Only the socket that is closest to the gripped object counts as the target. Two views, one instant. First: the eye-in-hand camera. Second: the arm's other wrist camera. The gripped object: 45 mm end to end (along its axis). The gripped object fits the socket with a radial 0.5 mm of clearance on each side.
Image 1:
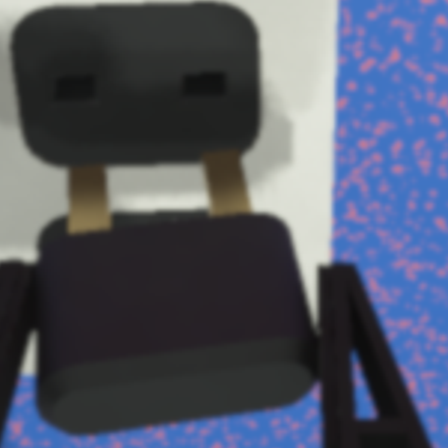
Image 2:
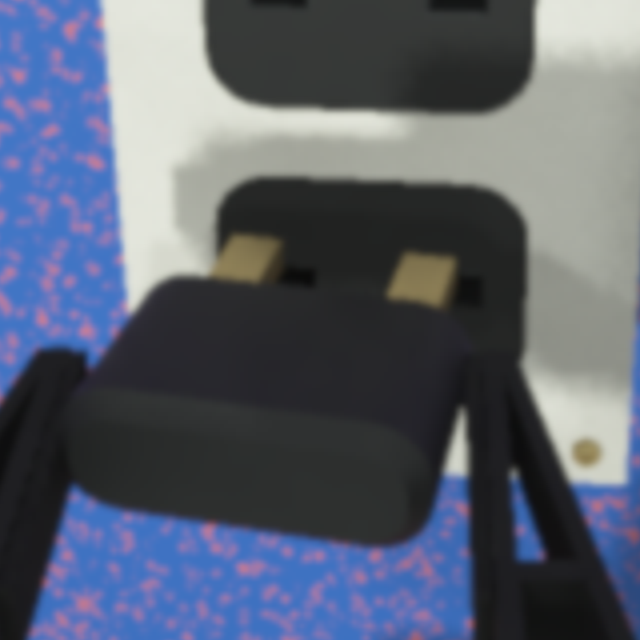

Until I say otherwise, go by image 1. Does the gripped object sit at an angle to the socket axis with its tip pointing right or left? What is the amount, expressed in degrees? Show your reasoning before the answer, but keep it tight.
Tip at (154, 165)
30 mm back along its center line: (172, 308)
If it were straight, that would be at (146, 297)
The difference has a component of 26.7 px right
At about 7.04 px/mm, that's 26.7 / 7.04 = 3.8 mm
Its tail end leans asin(3.8 / 30) = 7° that way, so its tip points left
So: left, 7 deg

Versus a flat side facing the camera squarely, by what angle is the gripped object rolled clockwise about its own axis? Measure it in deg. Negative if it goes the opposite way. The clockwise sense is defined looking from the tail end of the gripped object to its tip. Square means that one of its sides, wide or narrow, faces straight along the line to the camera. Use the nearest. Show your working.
Across its tip, its midline runs from (68, 175) to (238, 156)
Square to the camera, that would run from (68, 178) to (238, 153)
So it's rolled about 2° clockwise
So: 2

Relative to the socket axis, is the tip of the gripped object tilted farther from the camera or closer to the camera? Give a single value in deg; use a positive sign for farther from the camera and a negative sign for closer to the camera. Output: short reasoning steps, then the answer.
If it were straight, the gripped object would be seen about 38° from end-on
It's seen about 43° from end-on
Its tail end leans 43 - 38 = 5° farther from the camera, so its tip points closer to the camera
So: -5

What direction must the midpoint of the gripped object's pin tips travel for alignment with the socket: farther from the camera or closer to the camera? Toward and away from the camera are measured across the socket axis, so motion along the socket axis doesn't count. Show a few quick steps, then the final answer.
Image 1: tip at (154, 165), socket at (138, 88)
Image 2: tip at (343, 259), socket at (370, 288)
Let g be the gap along the axis, d the offset away from image 1's camera, and s the offset to the right in image 1
s ≈ 3.5 mm
In image 1 it looks 12.5 mm out along the axis: 0.56 g + 0.83 d - 0.01 s = 12.5
In image 2 it looks -2.9 mm out along the axis: 0.57 g - 0.82 d + 0.03 s = -2.9
Solving: g = 8.3 mm, d = 9.5 mm
So: closer

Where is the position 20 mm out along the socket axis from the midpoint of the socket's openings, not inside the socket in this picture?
(132, 162)

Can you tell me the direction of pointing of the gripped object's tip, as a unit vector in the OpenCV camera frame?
[-0.16, -0.54, 0.83]

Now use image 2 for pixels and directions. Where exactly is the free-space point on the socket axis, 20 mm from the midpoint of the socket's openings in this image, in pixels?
(354, 384)

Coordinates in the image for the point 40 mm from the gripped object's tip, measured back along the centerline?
(249, 449)

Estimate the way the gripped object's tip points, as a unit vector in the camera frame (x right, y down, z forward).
[0.21, -0.29, 0.93]

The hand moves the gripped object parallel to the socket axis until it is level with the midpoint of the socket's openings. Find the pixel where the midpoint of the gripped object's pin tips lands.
(351, 223)

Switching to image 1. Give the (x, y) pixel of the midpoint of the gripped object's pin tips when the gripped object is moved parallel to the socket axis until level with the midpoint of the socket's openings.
(156, 135)

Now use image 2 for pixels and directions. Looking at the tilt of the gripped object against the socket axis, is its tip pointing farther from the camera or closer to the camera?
farther

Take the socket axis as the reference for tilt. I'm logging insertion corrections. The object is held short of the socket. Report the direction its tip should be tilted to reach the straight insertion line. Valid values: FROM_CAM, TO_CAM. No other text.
TO_CAM
